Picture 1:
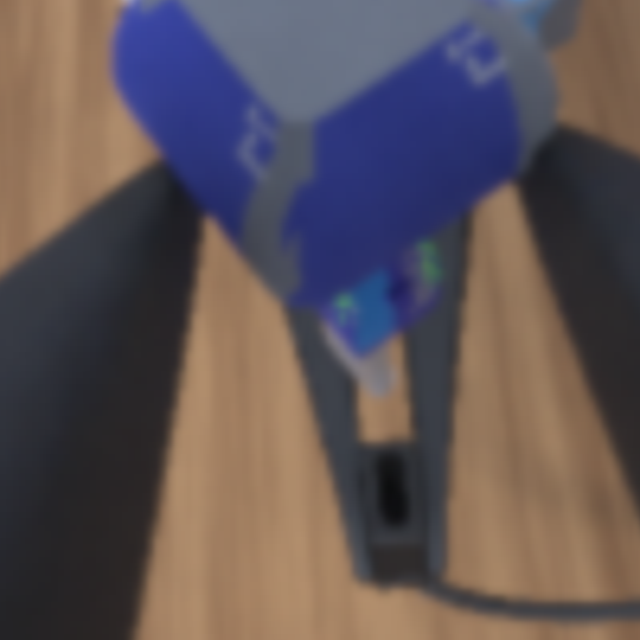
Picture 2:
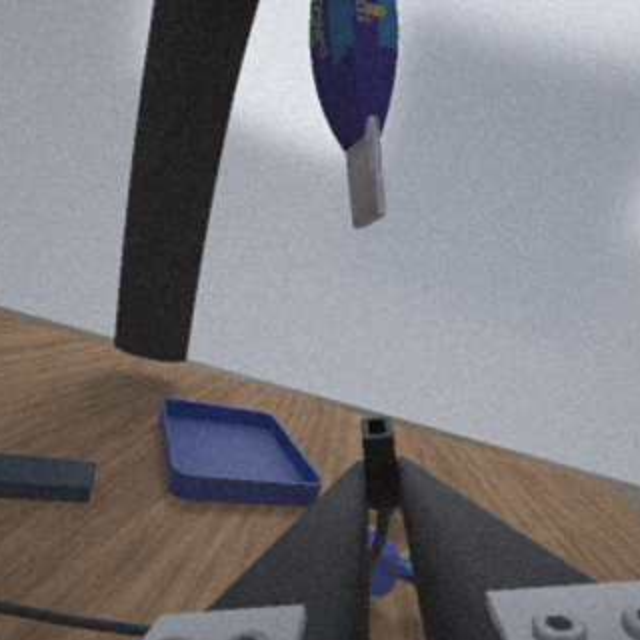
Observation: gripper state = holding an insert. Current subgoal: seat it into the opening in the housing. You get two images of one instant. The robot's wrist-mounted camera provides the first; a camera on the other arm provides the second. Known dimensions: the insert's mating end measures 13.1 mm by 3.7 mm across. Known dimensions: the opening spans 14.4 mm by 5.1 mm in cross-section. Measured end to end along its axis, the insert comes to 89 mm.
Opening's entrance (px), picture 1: (392, 488)
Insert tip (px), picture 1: (358, 359)
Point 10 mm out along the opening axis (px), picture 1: (390, 463)
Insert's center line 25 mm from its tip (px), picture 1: (351, 290)
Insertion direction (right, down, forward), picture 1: [0.15, 0.58, 0.80]
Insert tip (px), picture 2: (369, 221)
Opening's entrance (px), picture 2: (376, 426)
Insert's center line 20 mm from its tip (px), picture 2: (360, 129)
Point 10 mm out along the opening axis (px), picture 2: (373, 393)
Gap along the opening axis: 53.2 mm
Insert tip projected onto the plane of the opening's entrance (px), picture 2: (386, 420)
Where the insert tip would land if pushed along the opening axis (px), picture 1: (376, 514)
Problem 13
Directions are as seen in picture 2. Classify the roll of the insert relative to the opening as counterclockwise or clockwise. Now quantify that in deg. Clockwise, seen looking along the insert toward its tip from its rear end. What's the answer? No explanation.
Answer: 32° counterclockwise
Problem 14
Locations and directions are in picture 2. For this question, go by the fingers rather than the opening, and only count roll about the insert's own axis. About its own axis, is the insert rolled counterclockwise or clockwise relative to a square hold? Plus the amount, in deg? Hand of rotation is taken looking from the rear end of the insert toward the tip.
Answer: 31° counterclockwise
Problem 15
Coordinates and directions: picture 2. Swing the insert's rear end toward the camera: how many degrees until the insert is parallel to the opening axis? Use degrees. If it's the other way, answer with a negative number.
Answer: 9
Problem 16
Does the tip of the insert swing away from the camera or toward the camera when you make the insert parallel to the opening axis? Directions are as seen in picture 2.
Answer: Away
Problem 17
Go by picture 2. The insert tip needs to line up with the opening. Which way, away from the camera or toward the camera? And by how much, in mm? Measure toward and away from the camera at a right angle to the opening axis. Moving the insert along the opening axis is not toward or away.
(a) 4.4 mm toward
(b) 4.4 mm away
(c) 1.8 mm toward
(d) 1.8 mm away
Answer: a
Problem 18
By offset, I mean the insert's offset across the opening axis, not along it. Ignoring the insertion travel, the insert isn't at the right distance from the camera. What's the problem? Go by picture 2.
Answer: It's too far from the camera.
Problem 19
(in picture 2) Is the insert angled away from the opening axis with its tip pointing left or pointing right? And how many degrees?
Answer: 0°
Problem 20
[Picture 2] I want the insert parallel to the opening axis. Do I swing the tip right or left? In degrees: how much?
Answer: 0°
